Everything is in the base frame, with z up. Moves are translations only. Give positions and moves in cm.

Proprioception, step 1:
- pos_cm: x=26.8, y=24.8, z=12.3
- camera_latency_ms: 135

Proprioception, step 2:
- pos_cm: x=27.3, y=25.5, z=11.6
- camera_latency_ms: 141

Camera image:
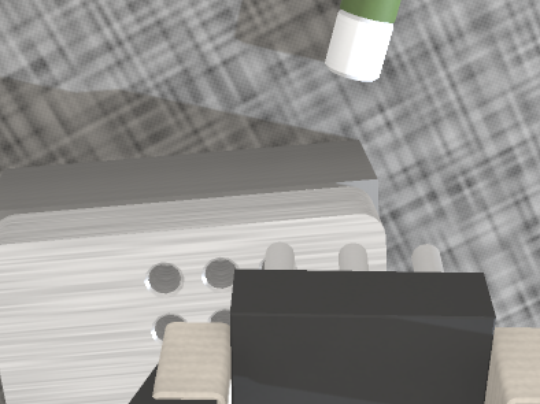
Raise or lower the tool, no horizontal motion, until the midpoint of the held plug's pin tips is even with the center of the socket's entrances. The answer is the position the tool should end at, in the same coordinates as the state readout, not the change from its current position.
x=27.3, y=25.5, z=7.0
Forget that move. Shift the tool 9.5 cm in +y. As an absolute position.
x=27.3, y=35.0, z=11.6
